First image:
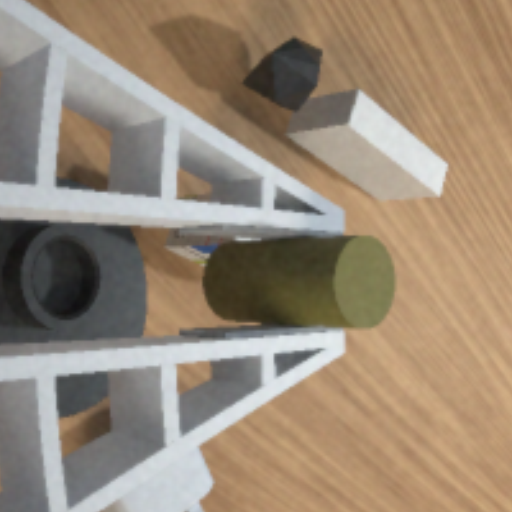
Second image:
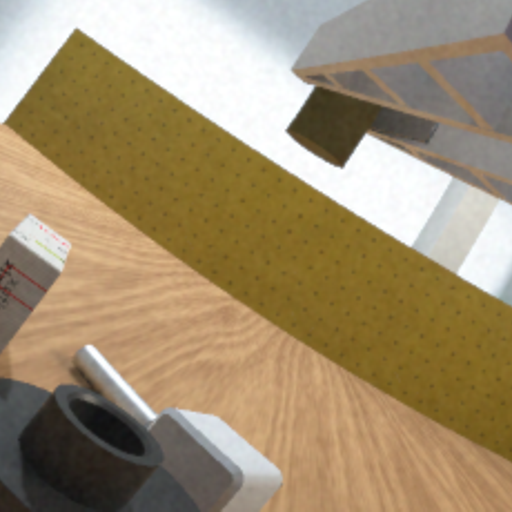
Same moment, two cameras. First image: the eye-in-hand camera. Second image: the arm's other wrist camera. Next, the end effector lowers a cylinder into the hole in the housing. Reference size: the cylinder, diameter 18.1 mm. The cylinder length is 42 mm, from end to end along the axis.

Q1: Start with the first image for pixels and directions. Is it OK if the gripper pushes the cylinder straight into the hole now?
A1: Yes. It's lined up and straight, so guide it straight in.
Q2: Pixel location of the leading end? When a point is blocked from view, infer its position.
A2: (233, 281)
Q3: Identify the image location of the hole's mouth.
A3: (66, 277)
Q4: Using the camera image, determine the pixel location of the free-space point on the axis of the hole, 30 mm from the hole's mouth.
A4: (110, 277)
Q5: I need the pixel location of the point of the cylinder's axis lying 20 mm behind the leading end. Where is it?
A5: (291, 281)
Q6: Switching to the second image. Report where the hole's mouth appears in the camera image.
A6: (109, 424)
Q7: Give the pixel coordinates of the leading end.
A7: (314, 149)
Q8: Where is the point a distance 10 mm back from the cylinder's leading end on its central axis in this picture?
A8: (335, 117)
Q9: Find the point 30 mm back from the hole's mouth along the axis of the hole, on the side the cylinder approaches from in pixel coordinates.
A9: (177, 337)
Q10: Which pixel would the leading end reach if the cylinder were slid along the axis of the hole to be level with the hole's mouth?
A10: (113, 425)
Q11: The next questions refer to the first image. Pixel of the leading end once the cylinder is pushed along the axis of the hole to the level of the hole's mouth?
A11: (67, 280)
